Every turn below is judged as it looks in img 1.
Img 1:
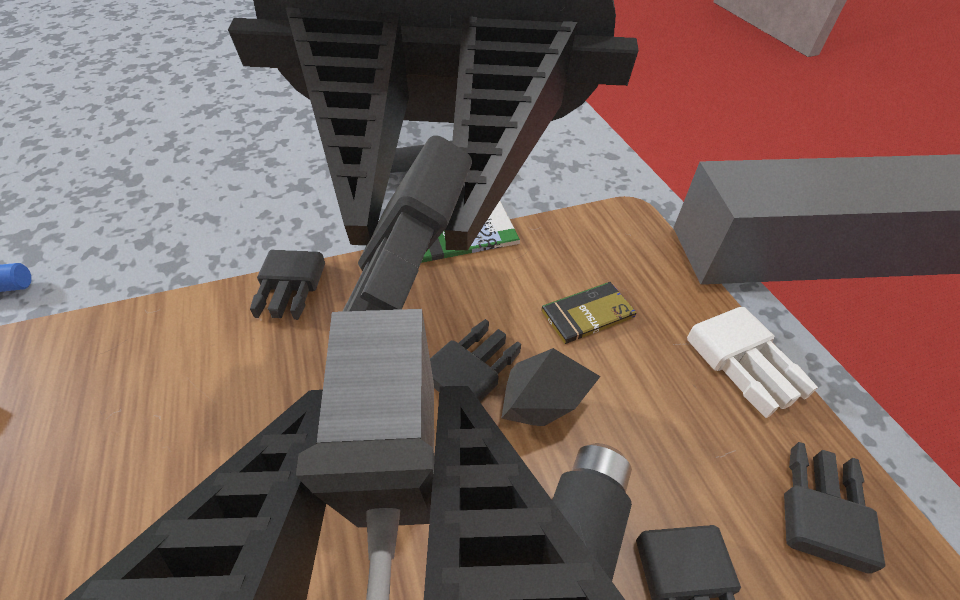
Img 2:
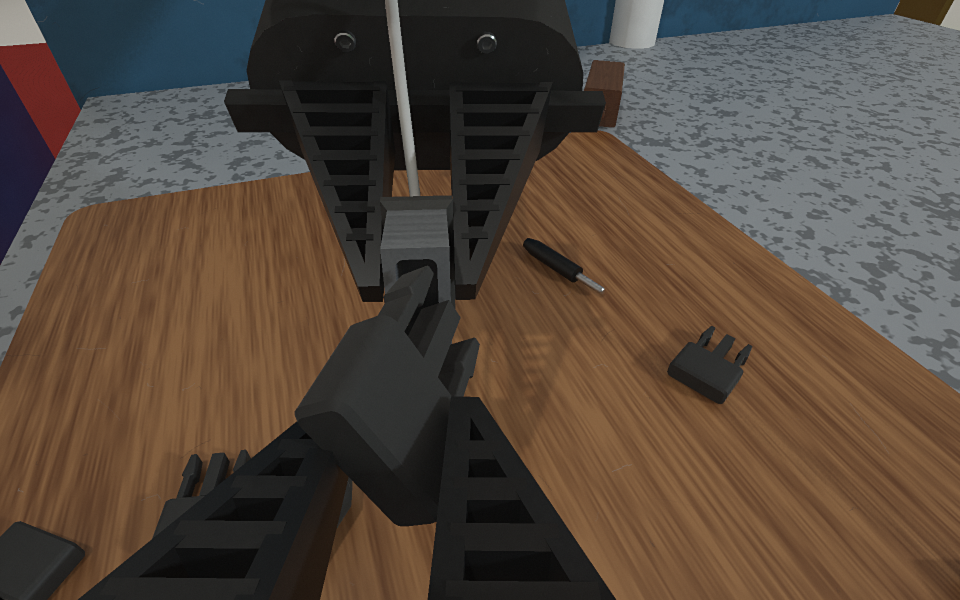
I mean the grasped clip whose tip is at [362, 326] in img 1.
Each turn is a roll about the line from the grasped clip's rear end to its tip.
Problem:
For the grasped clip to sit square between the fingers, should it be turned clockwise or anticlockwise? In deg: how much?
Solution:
29° anticlockwise
